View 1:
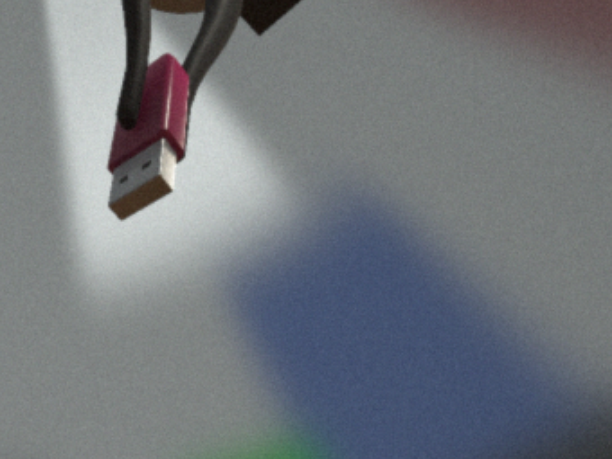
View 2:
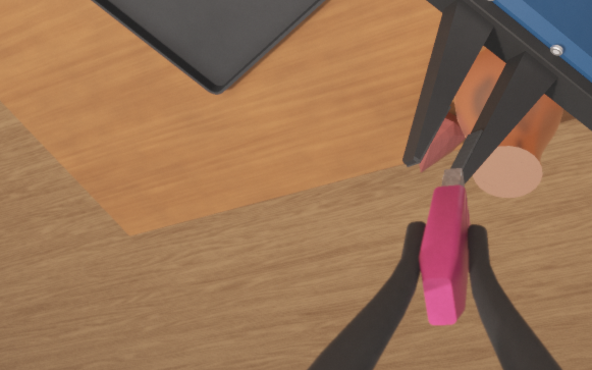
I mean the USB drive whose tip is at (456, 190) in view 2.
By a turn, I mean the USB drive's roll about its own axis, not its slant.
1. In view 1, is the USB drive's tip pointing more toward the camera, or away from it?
toward
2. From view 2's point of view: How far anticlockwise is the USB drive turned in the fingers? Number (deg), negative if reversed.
10
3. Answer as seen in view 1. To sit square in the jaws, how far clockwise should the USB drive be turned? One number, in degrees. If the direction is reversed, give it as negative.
-10
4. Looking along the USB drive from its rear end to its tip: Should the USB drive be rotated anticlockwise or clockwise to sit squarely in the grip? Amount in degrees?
10° clockwise
